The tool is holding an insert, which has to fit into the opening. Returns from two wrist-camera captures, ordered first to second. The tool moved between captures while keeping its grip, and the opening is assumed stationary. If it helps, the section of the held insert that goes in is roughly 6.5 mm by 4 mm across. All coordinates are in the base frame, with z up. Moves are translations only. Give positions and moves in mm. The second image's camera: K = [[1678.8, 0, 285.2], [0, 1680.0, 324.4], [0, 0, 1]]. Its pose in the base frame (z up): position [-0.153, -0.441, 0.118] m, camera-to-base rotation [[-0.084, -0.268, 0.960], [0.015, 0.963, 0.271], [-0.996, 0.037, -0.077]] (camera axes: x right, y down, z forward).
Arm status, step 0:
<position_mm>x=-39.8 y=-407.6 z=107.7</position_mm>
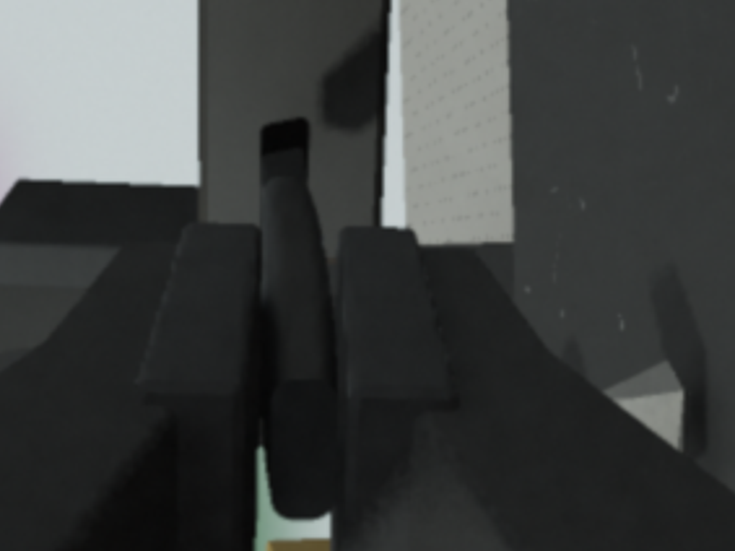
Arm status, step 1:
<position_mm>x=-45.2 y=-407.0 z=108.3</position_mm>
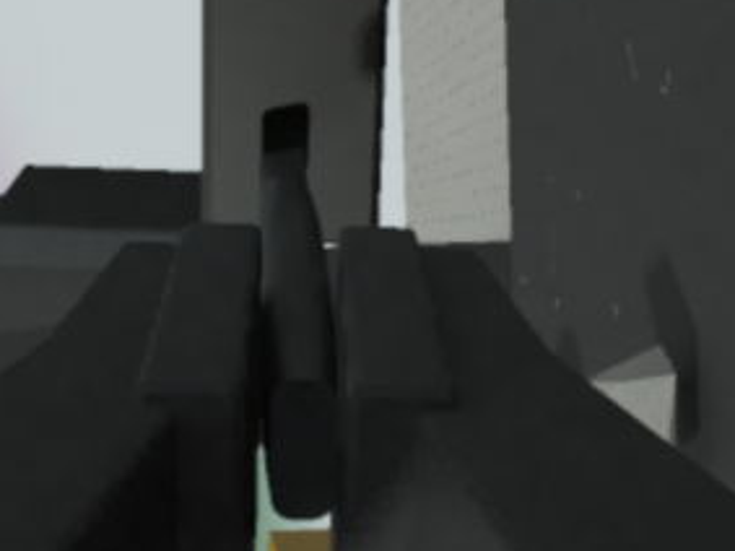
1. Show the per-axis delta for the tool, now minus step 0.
x=-5.4 y=0.6 z=0.6
